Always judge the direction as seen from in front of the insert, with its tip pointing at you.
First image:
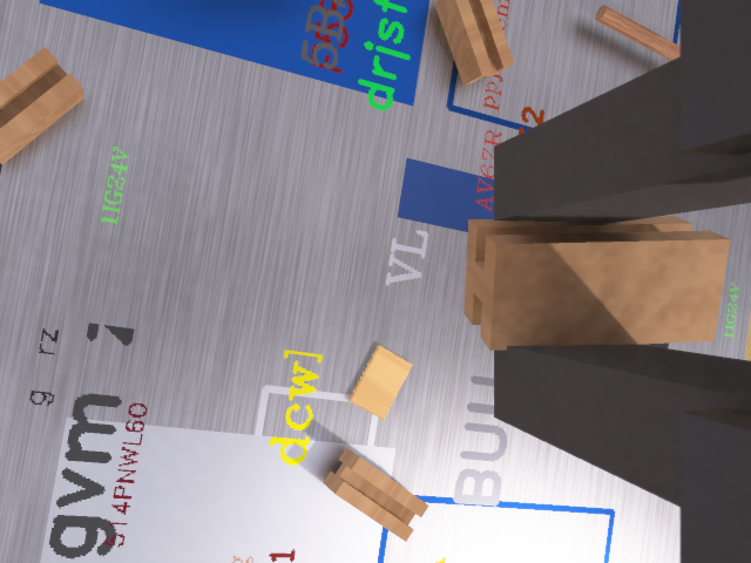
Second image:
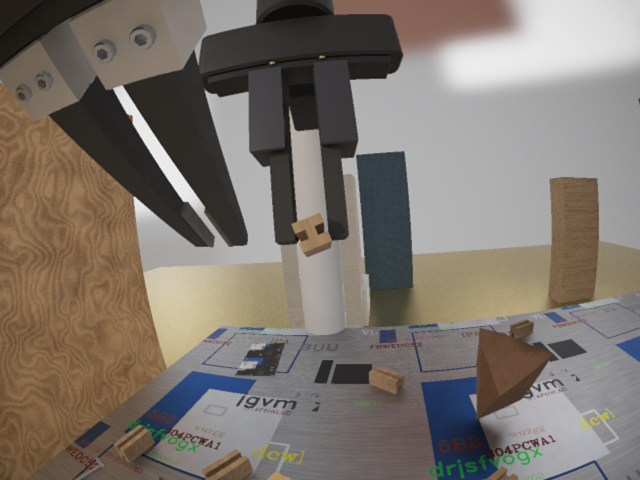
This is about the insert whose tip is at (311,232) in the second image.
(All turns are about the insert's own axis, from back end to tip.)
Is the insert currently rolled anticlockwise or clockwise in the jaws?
Anticlockwise
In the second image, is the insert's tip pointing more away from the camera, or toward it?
Toward
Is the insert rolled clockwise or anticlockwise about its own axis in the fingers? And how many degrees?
Anticlockwise, 17.4°
